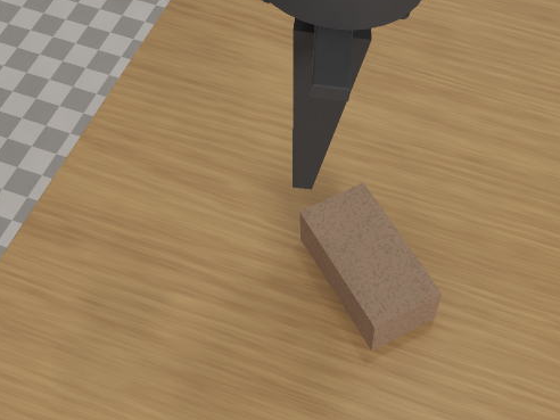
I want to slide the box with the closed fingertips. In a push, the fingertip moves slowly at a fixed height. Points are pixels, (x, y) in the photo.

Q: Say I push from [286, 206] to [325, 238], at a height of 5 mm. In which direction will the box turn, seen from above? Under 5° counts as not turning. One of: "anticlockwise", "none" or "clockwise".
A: none
